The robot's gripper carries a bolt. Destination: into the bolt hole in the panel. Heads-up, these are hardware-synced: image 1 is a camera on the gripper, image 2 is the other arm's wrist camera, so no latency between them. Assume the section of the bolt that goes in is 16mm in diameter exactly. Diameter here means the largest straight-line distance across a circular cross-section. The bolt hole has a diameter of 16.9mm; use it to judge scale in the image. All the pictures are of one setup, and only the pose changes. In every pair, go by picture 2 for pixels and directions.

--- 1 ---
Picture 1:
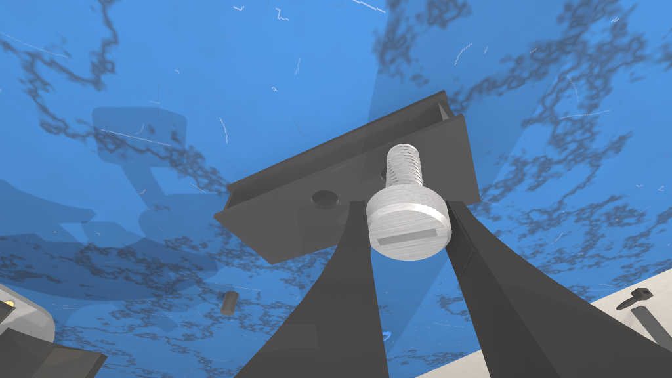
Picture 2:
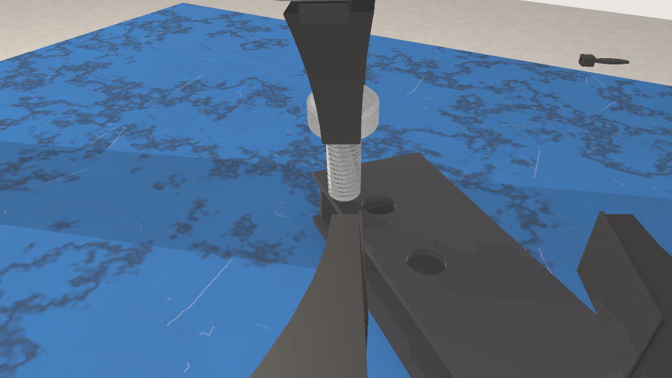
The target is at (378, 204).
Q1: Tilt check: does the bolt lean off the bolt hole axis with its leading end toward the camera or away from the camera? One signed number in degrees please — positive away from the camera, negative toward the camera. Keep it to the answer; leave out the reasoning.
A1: +10
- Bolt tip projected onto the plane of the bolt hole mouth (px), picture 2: (344, 202)

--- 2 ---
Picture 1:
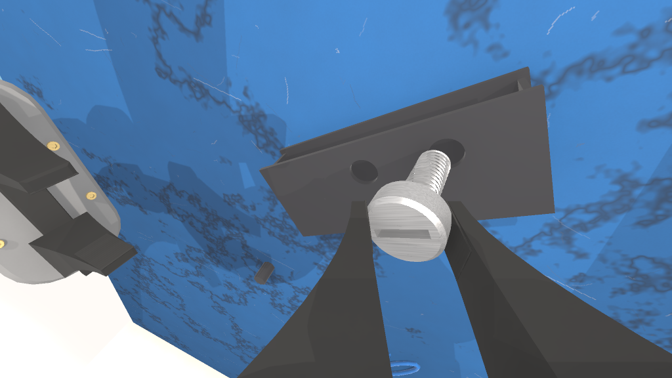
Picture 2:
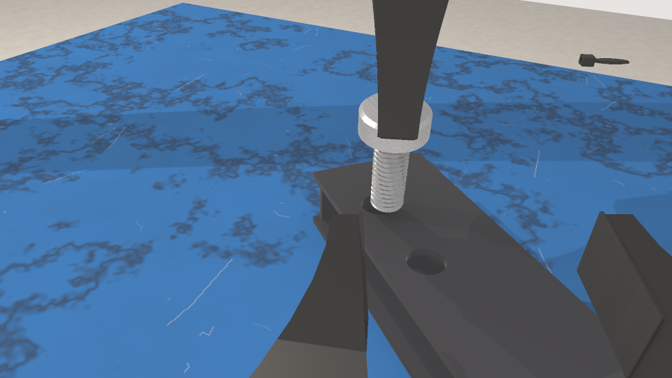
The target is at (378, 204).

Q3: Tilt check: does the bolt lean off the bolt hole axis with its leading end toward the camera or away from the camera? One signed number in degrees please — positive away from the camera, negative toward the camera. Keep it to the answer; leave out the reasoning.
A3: +9
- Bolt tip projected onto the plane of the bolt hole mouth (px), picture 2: (386, 210)
